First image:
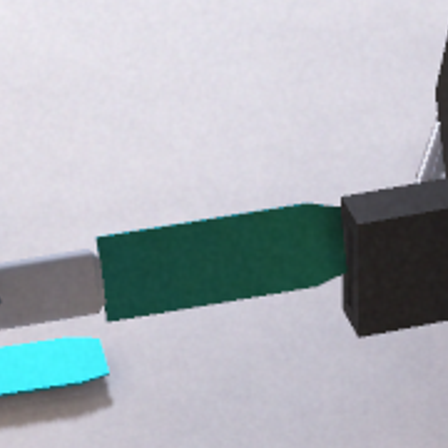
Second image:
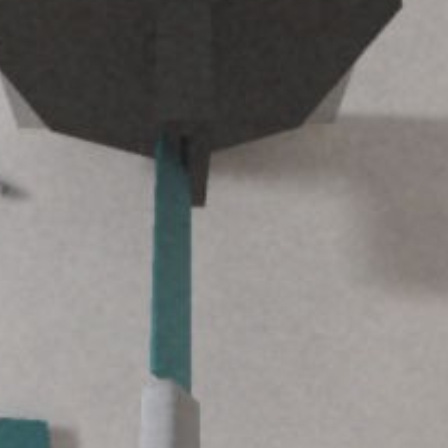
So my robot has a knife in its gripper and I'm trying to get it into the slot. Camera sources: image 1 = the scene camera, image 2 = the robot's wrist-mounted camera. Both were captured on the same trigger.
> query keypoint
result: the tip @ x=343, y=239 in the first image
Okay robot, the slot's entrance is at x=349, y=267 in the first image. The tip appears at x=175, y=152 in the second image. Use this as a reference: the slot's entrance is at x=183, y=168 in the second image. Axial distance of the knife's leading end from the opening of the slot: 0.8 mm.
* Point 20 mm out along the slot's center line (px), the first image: x=270, y=282
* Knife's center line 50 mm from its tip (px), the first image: x=142, y=272
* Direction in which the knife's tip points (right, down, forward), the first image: [0.96, -0.15, 0.24]
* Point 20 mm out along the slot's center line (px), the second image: x=183, y=236
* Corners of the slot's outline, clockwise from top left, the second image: x=179, y=137, x=188, y=137, x=186, y=195, x=177, y=195
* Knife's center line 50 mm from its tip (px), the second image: x=172, y=343
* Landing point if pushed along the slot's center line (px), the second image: x=175, y=149
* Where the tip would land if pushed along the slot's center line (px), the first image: x=346, y=239
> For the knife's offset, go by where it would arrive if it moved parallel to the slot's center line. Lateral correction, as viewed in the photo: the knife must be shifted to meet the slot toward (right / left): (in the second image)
Right
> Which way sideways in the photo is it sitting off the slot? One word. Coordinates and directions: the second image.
left
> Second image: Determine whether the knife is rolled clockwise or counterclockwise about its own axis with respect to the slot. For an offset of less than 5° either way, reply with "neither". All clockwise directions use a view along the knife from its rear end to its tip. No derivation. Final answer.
Counterclockwise
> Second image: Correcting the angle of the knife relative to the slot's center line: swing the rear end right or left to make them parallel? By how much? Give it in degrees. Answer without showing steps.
Right, 1°
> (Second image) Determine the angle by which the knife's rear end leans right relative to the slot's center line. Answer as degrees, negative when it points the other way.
-1
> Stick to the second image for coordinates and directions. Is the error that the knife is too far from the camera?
No
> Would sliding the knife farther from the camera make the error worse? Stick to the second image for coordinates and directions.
No
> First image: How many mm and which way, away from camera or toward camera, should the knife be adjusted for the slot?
2.2 mm away from the camera.
